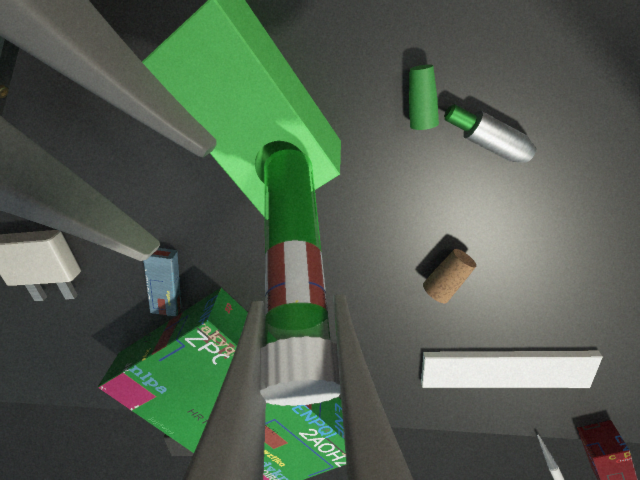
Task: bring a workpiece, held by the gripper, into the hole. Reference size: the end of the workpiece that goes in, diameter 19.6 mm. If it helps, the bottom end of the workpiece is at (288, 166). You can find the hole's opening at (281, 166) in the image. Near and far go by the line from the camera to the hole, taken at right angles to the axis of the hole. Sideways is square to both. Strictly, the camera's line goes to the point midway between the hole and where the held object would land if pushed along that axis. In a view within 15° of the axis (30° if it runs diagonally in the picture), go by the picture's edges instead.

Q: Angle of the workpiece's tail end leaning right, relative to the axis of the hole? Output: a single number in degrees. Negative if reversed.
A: 15

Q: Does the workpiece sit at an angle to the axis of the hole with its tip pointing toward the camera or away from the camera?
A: toward

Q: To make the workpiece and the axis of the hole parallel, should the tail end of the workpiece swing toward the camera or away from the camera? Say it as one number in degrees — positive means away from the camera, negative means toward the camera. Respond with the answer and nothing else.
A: -19

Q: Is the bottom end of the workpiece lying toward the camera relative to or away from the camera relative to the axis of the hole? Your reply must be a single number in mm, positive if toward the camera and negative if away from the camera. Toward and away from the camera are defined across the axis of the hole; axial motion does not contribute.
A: 3

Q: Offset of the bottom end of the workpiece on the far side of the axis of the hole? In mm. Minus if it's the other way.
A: -3
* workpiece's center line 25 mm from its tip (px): (290, 213)
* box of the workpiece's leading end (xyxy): [266, 149, 309, 181]
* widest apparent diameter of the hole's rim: 54 px
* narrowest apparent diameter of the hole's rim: 49 px
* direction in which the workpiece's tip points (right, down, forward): [-0.08, -0.81, 0.58]
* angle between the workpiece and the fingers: 11°
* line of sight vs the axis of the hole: 23°
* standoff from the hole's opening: 4 mm
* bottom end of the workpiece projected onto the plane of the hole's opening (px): (289, 162)
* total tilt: 24°
